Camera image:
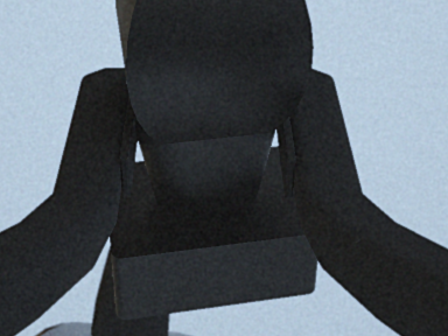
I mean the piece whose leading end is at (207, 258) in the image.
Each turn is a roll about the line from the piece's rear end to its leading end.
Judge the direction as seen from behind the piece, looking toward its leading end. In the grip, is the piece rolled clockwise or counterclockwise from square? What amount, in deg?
counterclockwise, 10°
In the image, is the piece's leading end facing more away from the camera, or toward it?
away
